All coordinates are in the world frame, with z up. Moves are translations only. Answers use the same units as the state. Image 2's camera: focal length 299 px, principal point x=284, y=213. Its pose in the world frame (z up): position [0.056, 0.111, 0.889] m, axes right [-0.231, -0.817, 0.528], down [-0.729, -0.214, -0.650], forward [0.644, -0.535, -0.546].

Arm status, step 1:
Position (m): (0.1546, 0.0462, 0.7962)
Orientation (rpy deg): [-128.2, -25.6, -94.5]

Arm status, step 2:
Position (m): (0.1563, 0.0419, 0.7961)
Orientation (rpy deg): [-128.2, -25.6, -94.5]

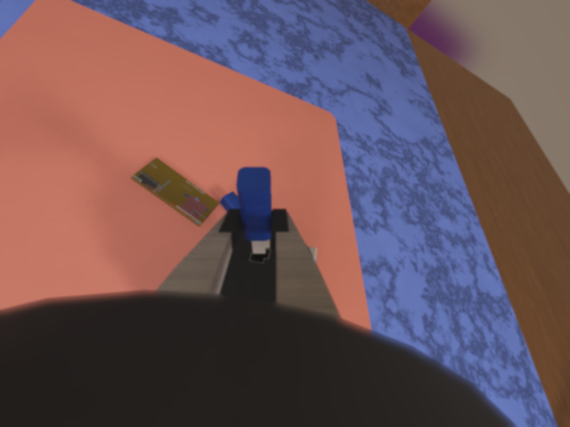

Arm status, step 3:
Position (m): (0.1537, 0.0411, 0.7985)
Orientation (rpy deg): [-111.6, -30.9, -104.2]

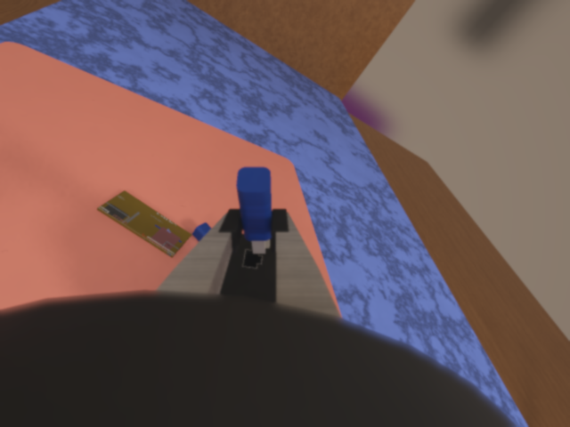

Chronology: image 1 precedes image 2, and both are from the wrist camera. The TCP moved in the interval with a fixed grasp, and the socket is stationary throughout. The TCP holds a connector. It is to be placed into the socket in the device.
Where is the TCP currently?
(0.1537, 0.0411, 0.7985)

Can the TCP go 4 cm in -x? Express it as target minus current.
(-0.0400, 0.0000, 0.0000)

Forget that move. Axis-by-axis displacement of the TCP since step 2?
(-0.0026, -0.0008, 0.0024)
